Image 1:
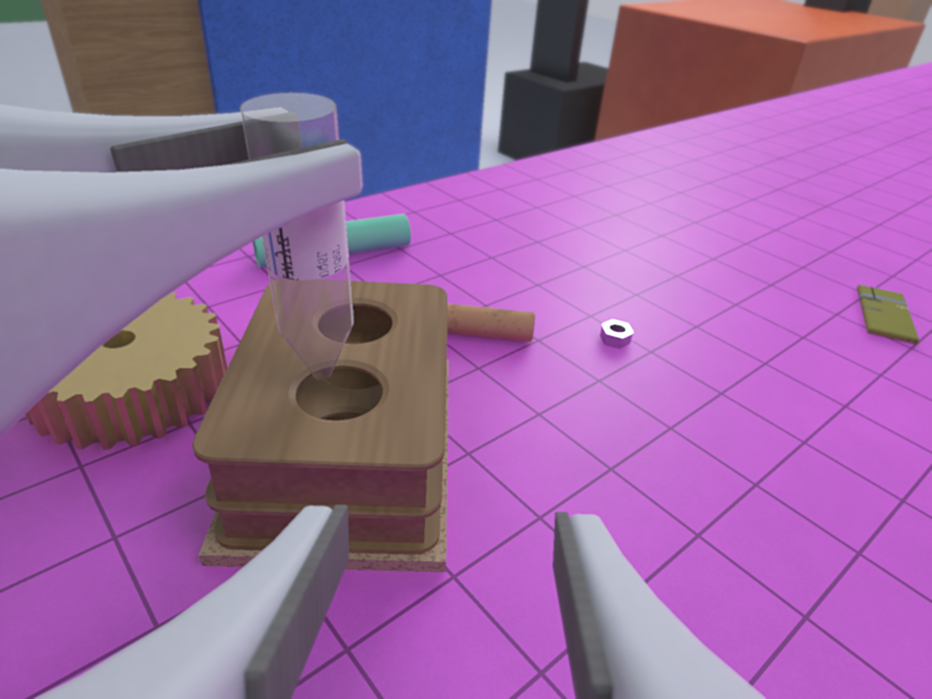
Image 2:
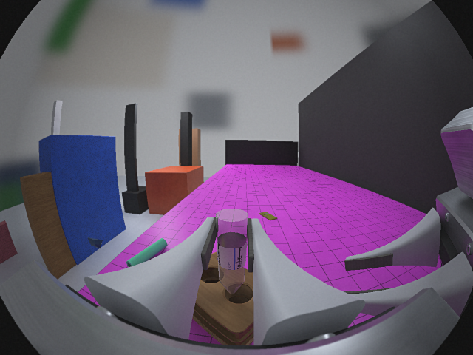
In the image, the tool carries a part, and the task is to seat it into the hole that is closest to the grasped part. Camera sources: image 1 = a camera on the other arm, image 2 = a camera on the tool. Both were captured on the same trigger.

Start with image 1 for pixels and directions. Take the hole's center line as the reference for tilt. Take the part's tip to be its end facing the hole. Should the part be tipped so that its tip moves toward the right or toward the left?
Its tip should move toward the left.
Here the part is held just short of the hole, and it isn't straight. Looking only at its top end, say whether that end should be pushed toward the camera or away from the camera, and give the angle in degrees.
Away from the camera, 2°
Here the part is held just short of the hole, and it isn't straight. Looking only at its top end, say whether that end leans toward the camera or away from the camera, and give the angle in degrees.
Toward the camera, 2°
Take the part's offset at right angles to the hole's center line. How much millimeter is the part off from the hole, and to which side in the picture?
3.6 mm to the left
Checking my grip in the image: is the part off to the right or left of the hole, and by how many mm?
Left, 3.6 mm
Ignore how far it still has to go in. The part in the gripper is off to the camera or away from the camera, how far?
Away from the camera, 3.4 mm.
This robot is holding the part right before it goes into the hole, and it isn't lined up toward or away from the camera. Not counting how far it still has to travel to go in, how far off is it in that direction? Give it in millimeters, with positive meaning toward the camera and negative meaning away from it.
-3.4 mm
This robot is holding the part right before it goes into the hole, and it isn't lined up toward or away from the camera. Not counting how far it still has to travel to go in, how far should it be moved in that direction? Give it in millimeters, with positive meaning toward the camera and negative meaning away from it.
+3.4 mm
